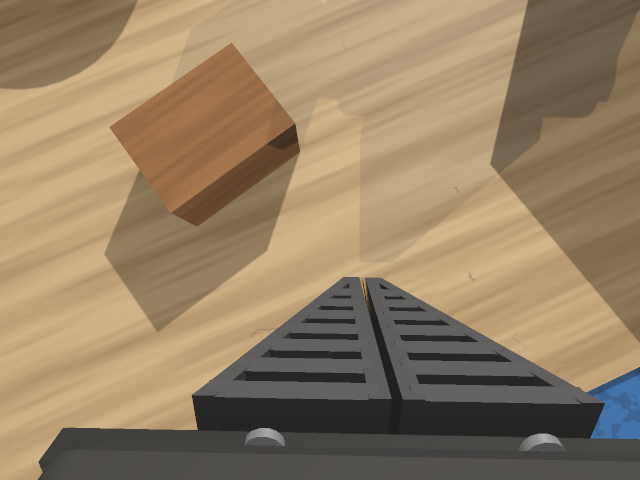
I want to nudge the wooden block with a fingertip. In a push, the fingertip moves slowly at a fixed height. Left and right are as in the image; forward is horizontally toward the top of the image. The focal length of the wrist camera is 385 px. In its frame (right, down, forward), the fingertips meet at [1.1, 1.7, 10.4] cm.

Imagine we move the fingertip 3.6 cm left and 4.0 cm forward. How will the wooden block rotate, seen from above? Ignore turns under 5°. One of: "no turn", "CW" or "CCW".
no turn
